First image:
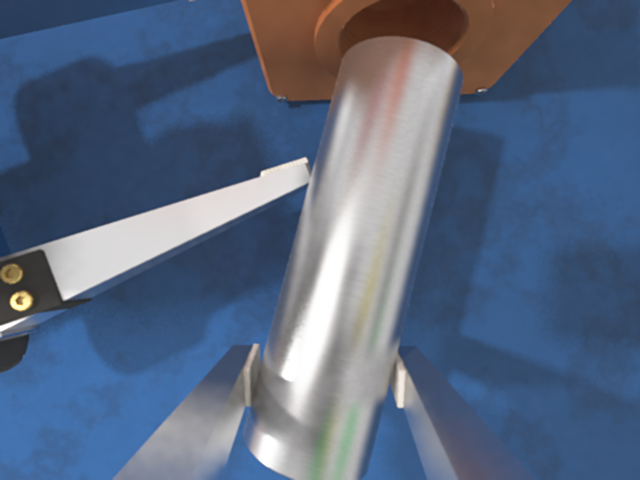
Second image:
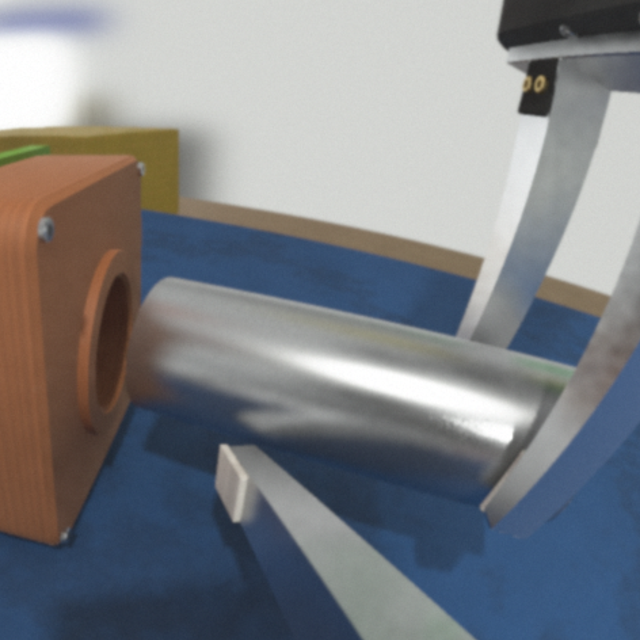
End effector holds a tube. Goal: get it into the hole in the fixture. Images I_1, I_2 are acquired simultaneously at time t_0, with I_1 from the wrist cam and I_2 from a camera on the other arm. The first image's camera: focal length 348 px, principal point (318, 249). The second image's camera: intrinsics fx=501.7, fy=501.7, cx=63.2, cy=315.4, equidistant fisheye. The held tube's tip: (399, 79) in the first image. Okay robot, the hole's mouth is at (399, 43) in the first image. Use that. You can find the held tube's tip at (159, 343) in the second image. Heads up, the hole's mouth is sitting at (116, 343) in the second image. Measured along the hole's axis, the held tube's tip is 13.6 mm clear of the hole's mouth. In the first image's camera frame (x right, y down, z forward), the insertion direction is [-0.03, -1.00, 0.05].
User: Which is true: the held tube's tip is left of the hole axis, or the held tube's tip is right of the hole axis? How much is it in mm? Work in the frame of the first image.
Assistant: 0.4 mm left

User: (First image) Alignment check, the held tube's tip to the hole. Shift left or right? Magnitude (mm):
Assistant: 0.4 mm right

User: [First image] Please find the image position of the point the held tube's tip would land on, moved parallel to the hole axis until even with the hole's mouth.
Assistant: (397, 39)

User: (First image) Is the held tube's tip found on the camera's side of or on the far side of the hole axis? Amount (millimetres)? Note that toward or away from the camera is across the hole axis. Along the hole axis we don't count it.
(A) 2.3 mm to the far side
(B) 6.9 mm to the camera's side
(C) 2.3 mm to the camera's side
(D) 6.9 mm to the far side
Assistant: C

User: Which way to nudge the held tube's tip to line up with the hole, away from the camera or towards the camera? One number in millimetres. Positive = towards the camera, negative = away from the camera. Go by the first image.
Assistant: -2.3

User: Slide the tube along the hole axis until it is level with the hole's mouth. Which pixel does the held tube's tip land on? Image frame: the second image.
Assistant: (115, 338)

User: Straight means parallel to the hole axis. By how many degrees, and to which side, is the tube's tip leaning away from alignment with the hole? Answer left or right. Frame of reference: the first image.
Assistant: 16 degrees, right

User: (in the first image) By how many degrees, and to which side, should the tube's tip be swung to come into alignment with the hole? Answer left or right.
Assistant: 16 degrees, left

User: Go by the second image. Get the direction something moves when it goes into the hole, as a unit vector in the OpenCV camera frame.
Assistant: [-0.94, -0.10, 0.33]

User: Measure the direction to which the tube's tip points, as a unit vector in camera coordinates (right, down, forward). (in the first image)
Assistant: [0.25, -0.97, 0.05]

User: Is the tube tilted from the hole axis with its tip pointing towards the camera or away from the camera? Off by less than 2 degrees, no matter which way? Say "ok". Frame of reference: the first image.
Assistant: away

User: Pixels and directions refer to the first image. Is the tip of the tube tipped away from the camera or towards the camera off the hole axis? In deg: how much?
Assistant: 4 degrees away

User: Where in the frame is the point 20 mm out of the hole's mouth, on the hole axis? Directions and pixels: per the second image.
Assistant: (180, 350)

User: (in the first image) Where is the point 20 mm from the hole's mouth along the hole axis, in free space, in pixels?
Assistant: (401, 101)
